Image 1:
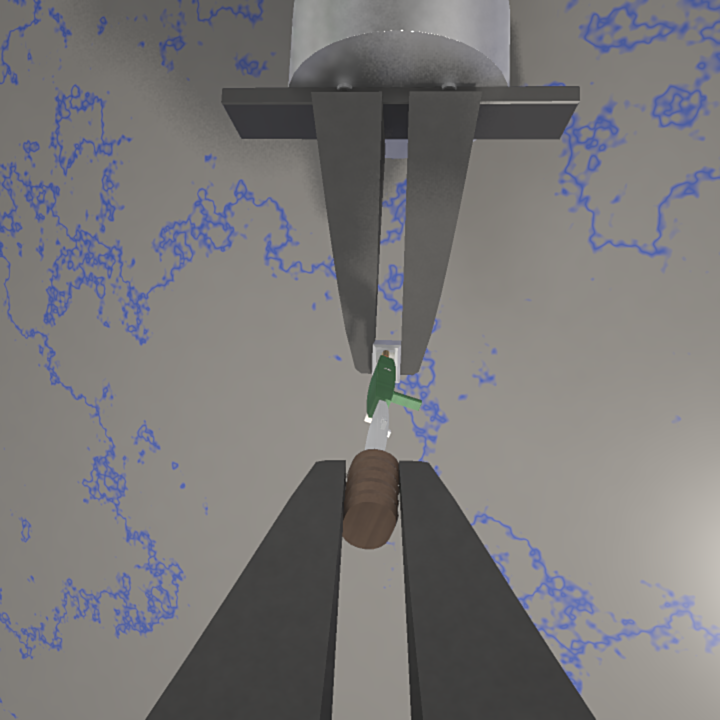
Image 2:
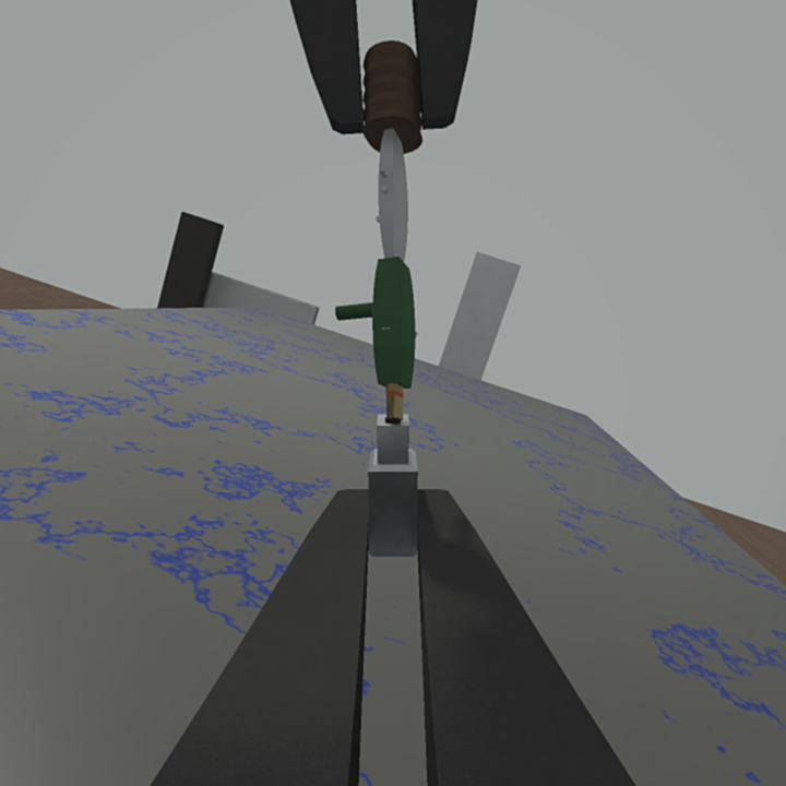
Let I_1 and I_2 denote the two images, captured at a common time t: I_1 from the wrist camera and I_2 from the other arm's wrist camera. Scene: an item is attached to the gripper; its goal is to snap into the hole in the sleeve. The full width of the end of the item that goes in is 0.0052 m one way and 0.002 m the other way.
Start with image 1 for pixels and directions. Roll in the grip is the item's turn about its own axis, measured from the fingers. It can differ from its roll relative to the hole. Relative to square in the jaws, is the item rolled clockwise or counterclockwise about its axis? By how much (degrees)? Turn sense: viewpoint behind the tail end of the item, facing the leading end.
Clockwise, 18°
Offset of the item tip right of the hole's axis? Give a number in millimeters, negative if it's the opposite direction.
-0.3
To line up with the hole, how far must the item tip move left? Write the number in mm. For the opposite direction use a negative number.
-0.3
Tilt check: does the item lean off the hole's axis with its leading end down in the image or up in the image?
Up
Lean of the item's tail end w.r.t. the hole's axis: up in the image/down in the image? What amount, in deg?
Down, 20°
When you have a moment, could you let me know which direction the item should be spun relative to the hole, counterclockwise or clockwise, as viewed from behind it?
Counterclockwise
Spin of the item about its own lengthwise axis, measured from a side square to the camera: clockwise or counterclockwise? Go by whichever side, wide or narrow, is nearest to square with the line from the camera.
Clockwise
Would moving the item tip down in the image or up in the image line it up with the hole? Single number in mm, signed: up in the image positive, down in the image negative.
-3.1
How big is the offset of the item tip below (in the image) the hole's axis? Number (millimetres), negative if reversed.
-3.1
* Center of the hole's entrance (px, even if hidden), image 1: (385, 367)
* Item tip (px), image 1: (384, 357)
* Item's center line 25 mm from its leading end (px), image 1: (379, 402)
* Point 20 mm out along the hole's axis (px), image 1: (382, 377)
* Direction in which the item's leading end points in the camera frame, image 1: [0.08, -0.46, 0.88]
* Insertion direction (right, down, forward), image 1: [0.08, -0.13, 0.99]
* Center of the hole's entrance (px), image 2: (392, 419)
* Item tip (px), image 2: (395, 418)
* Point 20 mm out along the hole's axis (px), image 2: (392, 307)
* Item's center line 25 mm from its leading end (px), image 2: (394, 281)
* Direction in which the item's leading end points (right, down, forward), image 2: [0.01, 0.99, -0.16]
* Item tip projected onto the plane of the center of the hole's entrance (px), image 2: (395, 424)
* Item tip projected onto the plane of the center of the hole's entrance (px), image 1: (384, 356)
